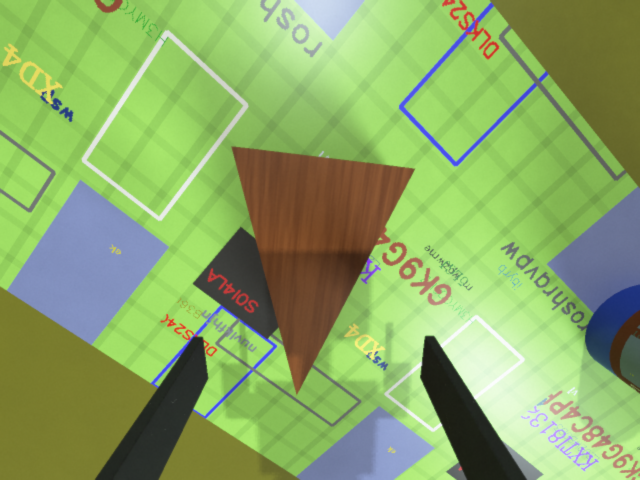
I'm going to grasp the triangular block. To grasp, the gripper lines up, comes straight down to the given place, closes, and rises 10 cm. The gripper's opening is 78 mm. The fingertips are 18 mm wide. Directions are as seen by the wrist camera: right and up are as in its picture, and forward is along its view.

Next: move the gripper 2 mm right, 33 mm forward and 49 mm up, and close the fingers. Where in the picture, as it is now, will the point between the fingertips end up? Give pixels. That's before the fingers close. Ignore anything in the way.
(319, 226)

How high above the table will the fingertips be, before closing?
11 mm

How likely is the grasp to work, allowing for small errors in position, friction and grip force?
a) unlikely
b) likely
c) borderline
b

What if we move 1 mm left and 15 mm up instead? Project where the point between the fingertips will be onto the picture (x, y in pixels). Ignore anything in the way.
(312, 315)

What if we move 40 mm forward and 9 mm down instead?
(316, 342)
